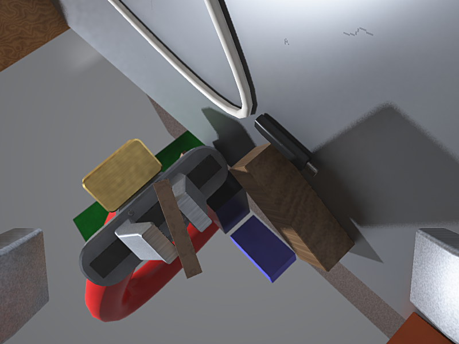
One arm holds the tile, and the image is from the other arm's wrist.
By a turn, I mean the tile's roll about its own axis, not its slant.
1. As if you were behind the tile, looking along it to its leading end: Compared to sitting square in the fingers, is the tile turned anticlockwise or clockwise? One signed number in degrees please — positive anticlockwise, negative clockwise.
+23

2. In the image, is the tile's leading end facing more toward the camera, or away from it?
toward

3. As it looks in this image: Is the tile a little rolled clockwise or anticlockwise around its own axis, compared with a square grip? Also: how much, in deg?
clockwise, 23°
